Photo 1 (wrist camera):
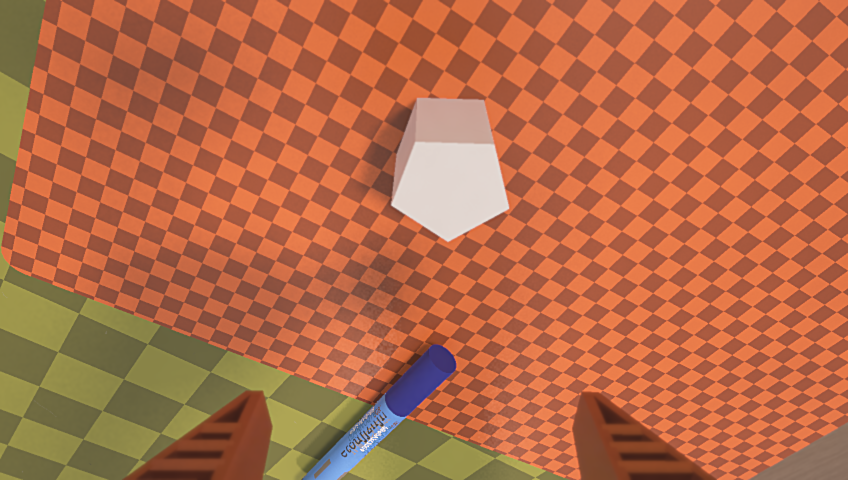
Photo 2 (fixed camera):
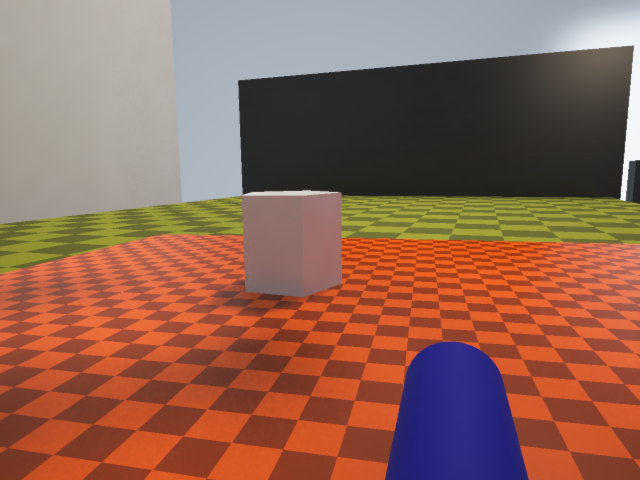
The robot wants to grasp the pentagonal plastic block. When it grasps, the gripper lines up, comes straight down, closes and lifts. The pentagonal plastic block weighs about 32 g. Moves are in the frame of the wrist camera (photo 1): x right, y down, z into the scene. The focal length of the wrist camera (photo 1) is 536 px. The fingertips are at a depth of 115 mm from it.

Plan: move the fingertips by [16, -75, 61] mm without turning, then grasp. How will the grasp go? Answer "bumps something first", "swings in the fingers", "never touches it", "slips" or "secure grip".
secure grip
